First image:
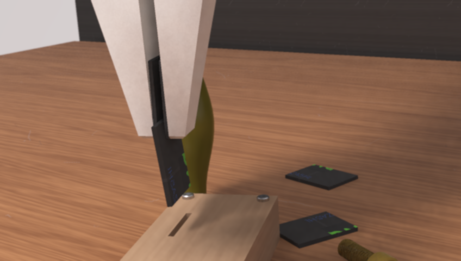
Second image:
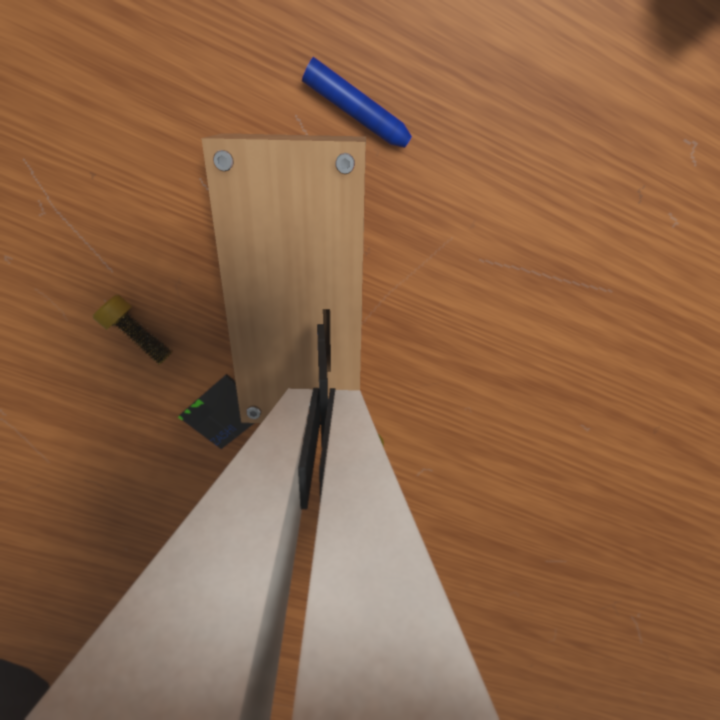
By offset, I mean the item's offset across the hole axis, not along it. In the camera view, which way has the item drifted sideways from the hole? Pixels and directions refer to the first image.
To the right

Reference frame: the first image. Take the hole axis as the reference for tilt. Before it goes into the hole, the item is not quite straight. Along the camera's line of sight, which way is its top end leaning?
Away from the camera

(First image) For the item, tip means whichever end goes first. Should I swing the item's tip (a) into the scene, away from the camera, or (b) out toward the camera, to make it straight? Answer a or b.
a

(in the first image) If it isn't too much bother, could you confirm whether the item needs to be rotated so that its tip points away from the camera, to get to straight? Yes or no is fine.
Yes

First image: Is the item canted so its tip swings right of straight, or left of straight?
Right

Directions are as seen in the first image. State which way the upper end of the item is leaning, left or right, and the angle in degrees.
Left, 6 degrees

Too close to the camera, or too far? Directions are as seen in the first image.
Too close.

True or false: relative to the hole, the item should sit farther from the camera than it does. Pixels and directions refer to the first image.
True

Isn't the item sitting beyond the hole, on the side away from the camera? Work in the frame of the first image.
No
